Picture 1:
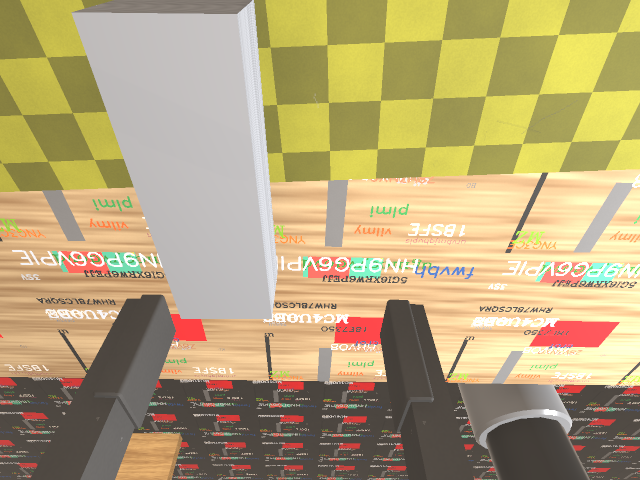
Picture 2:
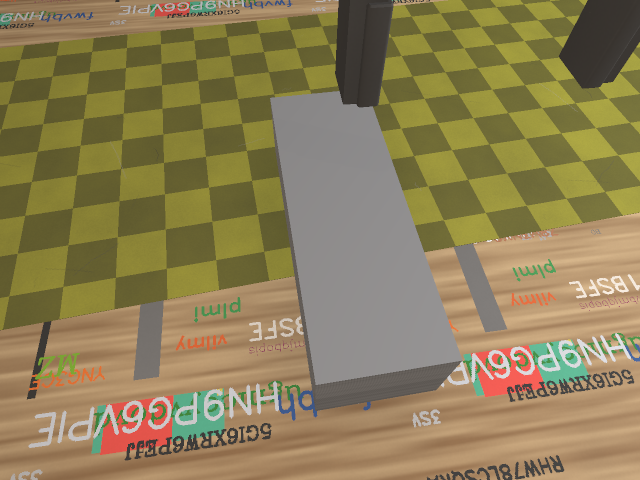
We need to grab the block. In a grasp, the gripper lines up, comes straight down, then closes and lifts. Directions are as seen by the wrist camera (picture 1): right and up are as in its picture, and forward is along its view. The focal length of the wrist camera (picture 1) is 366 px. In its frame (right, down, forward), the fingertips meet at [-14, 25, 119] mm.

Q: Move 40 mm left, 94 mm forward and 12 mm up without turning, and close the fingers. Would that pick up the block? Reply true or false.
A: true

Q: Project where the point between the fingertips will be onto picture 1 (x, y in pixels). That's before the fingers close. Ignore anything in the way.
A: [228, 260]

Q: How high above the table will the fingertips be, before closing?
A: 18 mm
